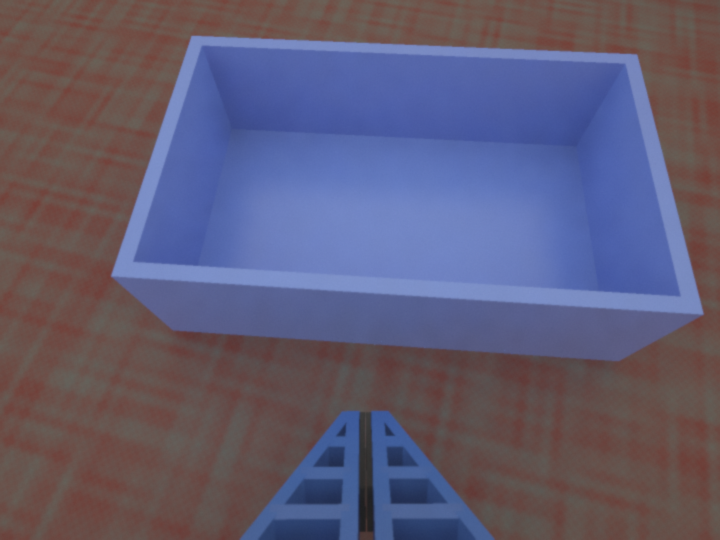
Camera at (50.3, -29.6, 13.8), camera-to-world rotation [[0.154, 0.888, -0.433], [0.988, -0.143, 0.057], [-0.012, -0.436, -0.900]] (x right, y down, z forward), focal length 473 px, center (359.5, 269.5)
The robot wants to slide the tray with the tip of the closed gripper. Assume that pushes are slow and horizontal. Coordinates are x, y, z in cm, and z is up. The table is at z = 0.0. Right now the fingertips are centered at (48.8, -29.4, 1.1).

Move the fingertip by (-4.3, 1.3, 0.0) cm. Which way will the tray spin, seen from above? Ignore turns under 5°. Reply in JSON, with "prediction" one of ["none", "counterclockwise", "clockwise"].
{"prediction": "none"}

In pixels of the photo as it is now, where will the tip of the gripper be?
(386, 273)

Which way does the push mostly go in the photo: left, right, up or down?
up

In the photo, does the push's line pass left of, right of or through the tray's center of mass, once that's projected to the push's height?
Through it
